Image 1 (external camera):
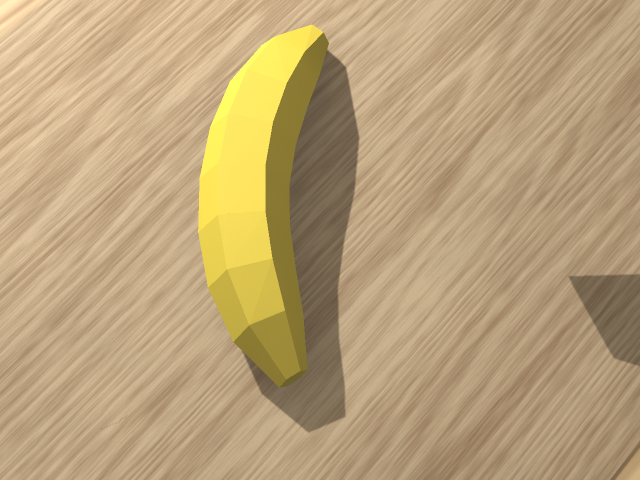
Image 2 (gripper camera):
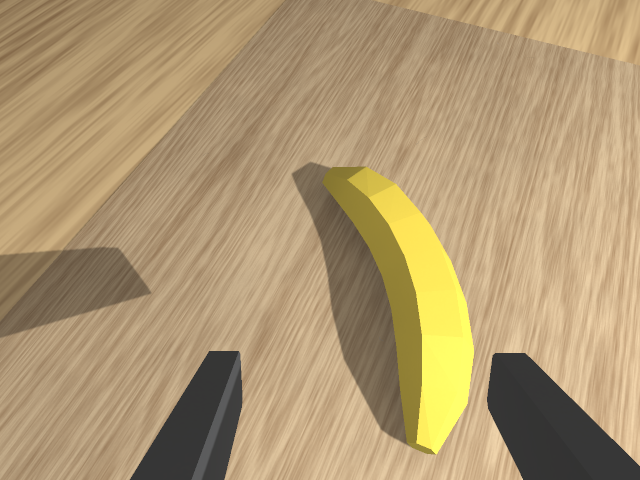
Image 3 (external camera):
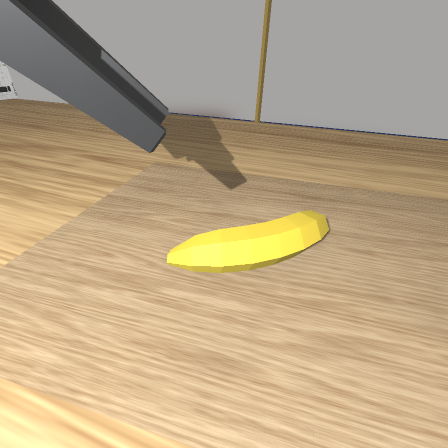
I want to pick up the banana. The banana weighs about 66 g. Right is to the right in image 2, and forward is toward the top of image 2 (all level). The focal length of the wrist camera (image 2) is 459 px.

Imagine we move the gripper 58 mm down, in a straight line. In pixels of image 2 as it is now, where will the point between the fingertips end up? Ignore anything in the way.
[350, 429]

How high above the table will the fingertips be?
29 mm

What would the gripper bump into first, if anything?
Nothing

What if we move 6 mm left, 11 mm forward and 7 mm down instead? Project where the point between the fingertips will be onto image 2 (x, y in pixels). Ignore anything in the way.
[334, 340]

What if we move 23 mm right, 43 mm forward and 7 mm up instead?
[448, 202]

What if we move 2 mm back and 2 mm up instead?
[366, 385]
